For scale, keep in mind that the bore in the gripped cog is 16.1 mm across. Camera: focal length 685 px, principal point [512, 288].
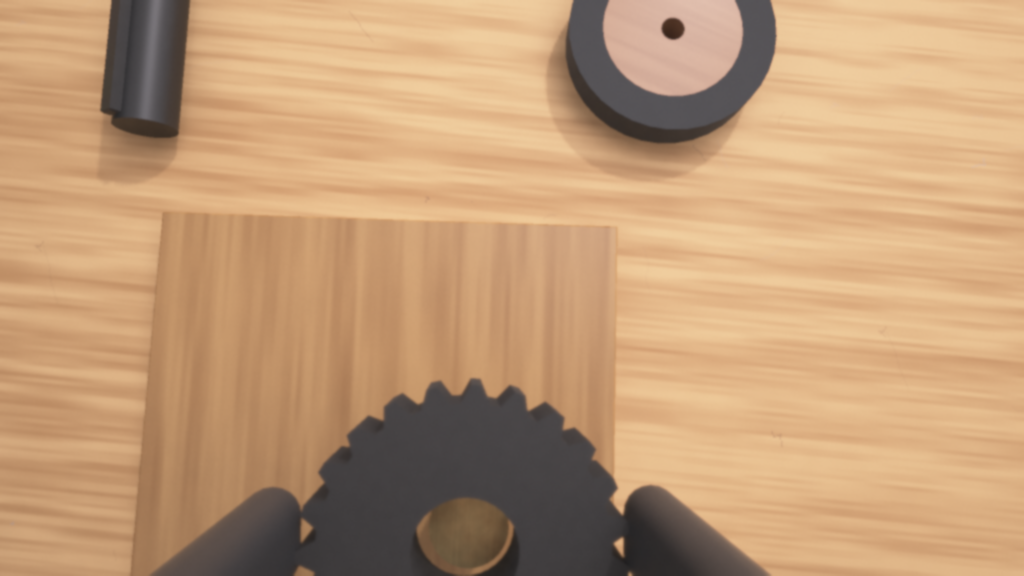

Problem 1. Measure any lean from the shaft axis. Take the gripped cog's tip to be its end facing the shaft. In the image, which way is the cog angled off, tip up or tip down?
Tip up

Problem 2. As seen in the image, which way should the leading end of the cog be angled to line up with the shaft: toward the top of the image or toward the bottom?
bottom

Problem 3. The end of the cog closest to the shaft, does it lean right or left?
It leans left.
